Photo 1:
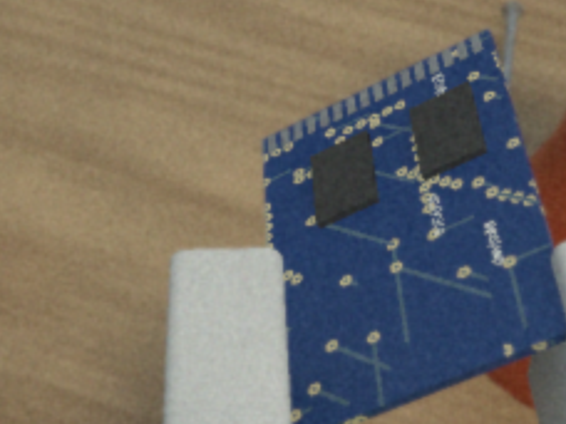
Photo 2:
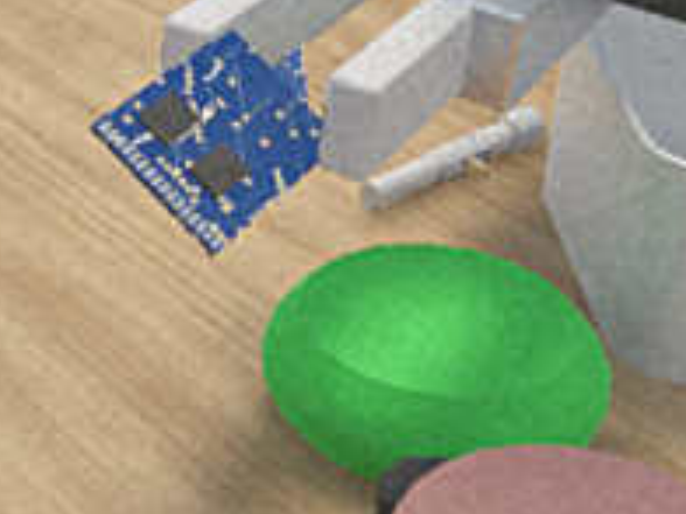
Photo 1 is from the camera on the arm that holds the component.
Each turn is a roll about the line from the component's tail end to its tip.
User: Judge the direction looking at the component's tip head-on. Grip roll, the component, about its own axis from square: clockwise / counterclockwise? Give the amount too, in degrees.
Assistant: 31° clockwise
